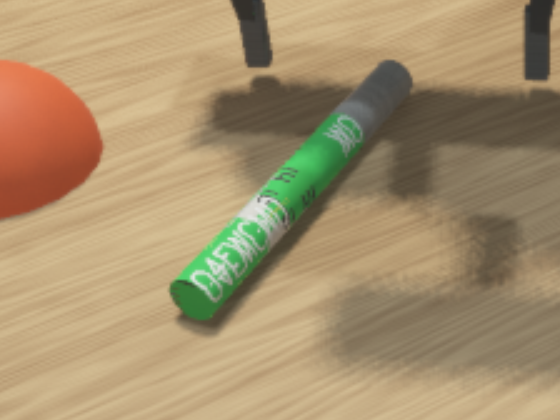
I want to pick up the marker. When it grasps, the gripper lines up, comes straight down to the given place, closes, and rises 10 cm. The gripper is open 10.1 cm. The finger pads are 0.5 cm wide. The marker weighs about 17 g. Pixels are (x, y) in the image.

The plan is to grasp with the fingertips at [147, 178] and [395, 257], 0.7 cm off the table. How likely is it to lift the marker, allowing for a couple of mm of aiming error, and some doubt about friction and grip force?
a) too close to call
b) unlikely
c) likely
c
